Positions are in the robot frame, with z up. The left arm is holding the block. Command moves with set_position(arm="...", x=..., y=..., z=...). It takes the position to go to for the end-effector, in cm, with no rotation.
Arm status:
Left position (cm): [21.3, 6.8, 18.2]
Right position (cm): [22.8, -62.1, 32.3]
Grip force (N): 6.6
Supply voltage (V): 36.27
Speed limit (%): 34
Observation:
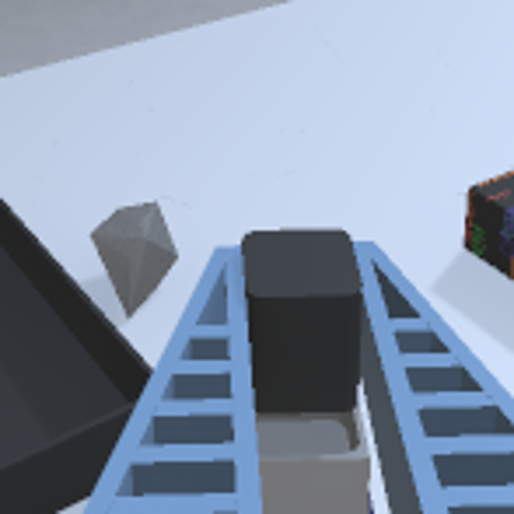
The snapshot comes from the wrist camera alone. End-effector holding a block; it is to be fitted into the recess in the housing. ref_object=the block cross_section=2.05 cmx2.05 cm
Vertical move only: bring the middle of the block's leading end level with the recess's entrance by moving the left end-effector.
set_position(arm="left", x=21.3, y=6.8, z=17.3)
